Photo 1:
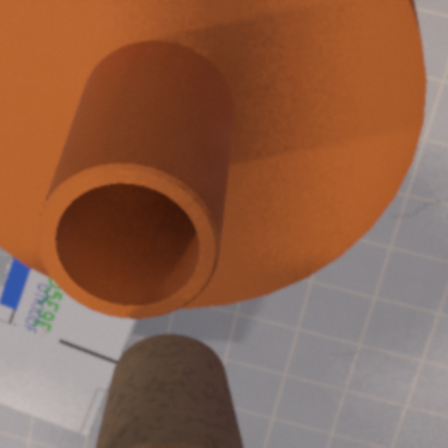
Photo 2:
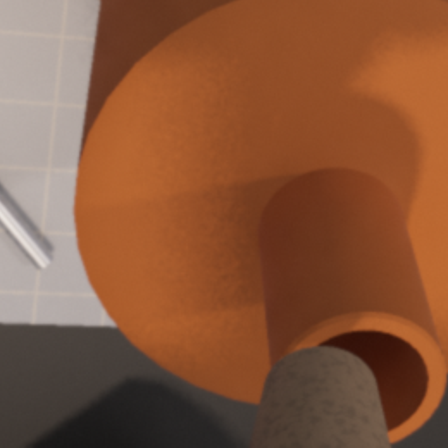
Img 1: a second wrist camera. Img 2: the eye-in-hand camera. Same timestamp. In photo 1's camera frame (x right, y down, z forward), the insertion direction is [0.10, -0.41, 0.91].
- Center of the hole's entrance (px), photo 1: (127, 245)
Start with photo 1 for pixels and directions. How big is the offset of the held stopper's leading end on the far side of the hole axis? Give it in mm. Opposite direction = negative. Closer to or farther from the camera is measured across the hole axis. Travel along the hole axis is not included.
6.8
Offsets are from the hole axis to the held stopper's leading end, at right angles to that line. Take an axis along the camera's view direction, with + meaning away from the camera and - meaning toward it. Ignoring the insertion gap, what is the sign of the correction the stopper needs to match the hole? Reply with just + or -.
-
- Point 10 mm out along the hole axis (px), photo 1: (112, 310)
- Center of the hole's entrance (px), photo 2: (360, 385)
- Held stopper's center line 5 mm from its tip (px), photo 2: (320, 430)
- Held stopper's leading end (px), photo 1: (169, 380)
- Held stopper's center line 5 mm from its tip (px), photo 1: (169, 418)
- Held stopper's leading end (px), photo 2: (320, 392)
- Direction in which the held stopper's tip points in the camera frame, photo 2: [0.00, -0.42, 0.91]
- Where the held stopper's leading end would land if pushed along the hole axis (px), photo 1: (179, 315)
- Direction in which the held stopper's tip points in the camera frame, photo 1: [0.00, -0.42, 0.91]
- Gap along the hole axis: 9.5 mm
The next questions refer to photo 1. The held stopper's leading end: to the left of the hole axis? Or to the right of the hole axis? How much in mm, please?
Right, 6.1 mm
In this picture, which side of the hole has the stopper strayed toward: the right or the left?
It has strayed toward the right.
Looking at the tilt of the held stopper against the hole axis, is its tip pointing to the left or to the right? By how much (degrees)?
Left, 5.5°
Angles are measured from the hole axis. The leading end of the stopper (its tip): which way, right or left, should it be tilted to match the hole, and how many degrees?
Right, 5.5°
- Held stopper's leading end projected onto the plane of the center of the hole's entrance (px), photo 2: (310, 326)
